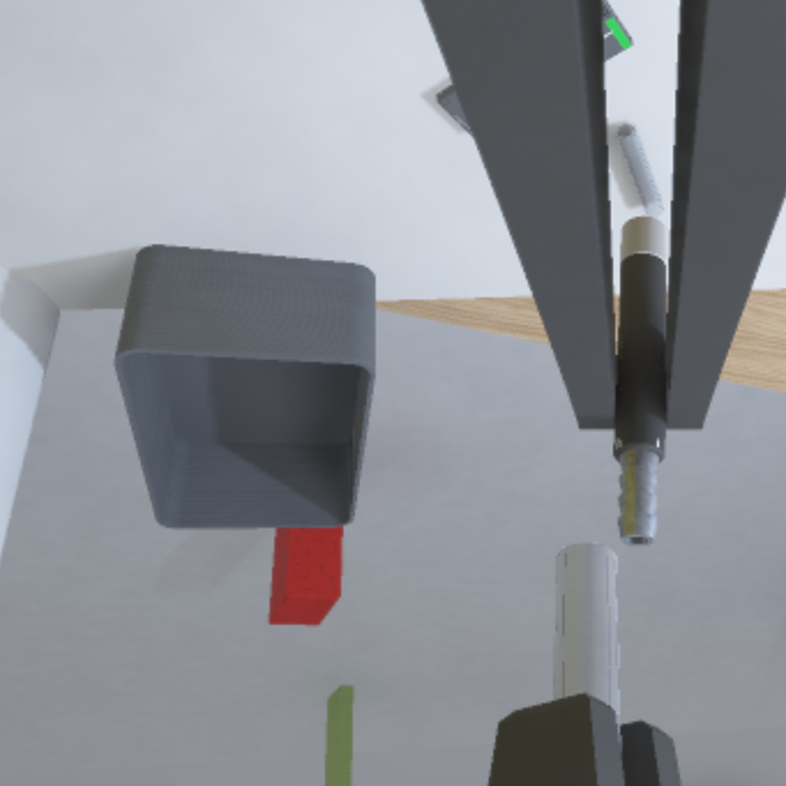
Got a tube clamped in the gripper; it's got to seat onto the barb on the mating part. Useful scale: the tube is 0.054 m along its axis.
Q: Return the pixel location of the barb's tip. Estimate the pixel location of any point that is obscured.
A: (637, 540)
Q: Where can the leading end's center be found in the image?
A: (586, 555)
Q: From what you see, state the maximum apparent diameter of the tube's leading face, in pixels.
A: 59
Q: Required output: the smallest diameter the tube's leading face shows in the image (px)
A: 28
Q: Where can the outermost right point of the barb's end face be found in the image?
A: (654, 541)
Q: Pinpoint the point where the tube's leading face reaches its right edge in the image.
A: (615, 555)
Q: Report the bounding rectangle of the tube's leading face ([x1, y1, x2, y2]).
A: [557, 541, 615, 569]
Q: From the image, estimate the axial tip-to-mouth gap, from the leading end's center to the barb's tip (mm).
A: 1
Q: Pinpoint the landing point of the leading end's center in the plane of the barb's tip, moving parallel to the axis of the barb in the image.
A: (586, 551)
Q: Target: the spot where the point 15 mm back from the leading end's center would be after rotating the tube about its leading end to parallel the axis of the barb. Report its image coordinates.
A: (581, 642)
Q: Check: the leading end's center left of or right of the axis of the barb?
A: Left
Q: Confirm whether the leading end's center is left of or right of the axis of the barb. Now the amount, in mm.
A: 9 mm left
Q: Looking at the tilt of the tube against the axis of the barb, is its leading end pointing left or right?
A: Left
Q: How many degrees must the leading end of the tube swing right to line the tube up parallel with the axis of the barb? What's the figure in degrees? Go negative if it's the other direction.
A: 3
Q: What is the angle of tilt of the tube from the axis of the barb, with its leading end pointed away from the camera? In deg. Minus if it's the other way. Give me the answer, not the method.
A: 7
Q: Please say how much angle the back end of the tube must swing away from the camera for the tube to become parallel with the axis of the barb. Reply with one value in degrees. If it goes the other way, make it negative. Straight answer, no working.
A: 7
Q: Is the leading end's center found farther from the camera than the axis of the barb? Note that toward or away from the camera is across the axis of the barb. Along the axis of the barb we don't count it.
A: Yes
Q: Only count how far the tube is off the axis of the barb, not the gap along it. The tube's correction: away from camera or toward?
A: Toward the camera.
